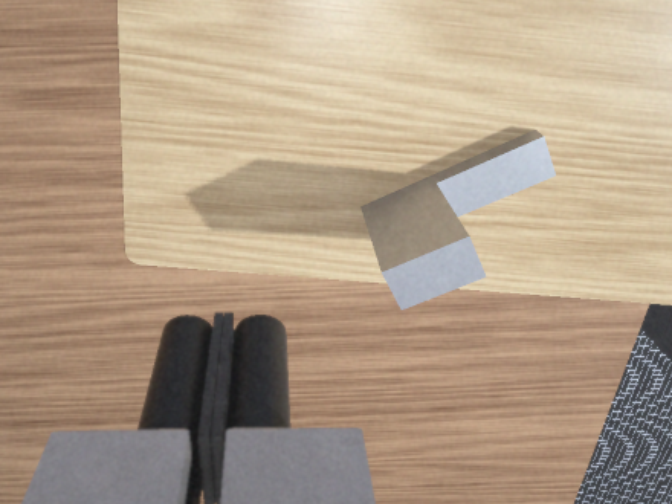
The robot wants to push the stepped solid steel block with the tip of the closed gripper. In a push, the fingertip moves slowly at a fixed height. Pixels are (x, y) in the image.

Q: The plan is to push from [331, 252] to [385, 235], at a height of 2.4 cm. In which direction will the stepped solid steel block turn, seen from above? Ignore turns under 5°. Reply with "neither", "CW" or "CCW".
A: neither
